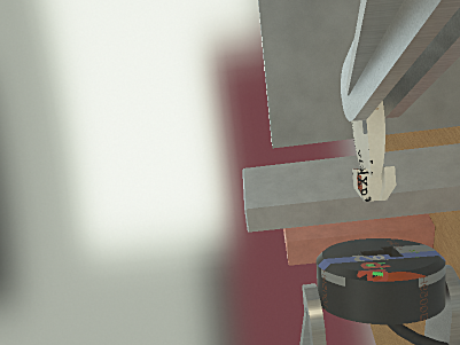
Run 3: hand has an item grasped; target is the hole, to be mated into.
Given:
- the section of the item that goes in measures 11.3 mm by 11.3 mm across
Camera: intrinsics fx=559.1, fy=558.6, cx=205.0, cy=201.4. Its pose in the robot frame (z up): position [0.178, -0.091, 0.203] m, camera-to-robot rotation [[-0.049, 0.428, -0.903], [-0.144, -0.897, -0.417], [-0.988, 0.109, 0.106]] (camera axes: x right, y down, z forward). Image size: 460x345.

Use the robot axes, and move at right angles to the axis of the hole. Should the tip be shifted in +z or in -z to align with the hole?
-z

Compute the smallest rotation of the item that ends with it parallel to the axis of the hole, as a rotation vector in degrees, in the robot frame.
[-2, -1, -7]

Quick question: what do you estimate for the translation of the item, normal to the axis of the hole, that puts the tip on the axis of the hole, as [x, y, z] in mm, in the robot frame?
[-0.7, -0.2, -1.7]

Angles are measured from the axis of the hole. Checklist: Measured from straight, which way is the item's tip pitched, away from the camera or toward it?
The tip is pitched 6° toward the camera.

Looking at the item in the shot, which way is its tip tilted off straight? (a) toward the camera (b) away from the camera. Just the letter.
a

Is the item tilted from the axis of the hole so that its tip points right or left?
right
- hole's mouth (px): (379, 252)
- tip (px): (374, 200)
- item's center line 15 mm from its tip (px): (370, 154)
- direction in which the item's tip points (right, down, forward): [0.11, 0.99, 0.08]
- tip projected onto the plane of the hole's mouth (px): (375, 253)
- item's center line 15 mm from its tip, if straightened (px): (373, 154)
